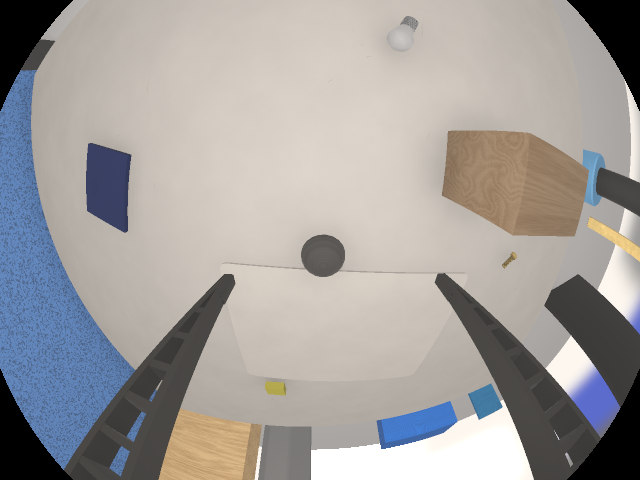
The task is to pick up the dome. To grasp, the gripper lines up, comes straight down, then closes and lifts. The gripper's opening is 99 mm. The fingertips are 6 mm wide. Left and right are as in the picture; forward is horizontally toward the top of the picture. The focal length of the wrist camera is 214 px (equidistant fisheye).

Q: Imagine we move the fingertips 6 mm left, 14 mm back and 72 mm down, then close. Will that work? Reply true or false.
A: false

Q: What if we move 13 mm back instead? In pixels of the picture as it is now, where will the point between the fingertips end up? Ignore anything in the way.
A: (338, 303)

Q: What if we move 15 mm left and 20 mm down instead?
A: (307, 260)

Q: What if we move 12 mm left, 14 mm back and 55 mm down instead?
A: (314, 252)

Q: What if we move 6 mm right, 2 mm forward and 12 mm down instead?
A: (348, 264)
